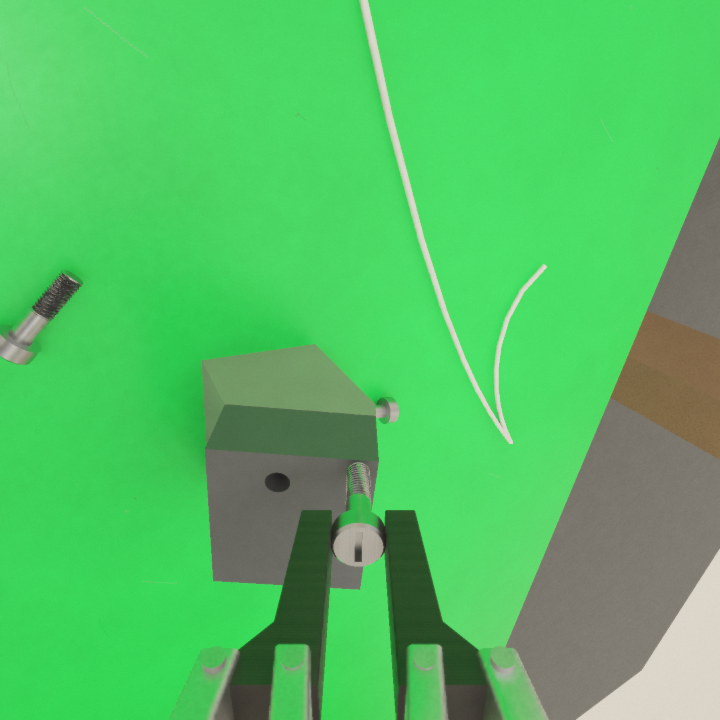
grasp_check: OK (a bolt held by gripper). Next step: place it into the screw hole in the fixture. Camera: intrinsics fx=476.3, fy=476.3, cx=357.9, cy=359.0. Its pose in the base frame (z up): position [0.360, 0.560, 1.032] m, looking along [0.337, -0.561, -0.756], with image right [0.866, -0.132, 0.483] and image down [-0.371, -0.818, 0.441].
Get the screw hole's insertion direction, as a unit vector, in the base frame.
[0.46, -0.12, -0.88]
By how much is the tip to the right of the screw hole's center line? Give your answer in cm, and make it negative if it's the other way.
2.73
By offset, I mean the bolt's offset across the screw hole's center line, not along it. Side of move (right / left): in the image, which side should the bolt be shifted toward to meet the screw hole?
Left
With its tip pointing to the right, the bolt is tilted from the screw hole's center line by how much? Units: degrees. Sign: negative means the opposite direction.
1
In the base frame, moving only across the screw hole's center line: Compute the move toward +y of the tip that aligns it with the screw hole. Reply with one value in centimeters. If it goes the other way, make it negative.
-0.23
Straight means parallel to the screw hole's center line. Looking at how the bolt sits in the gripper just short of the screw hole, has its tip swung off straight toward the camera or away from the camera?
Its tip has swung 6° away from the camera.
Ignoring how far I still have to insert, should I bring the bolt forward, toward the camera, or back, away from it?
I should bring it back.
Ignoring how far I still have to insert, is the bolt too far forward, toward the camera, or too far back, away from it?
It's too far forward.
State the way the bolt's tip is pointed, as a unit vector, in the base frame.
[0.45, -0.22, -0.87]
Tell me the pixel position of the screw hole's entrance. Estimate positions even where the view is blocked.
(277, 482)
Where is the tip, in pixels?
(358, 471)
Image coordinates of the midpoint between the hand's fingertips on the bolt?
(358, 530)
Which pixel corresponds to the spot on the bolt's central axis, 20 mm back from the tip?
(358, 510)
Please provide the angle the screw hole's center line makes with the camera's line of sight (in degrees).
42
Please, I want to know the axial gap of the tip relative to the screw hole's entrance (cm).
0.16
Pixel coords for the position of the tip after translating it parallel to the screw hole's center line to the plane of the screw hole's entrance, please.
(358, 468)
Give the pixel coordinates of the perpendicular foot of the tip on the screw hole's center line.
(276, 485)
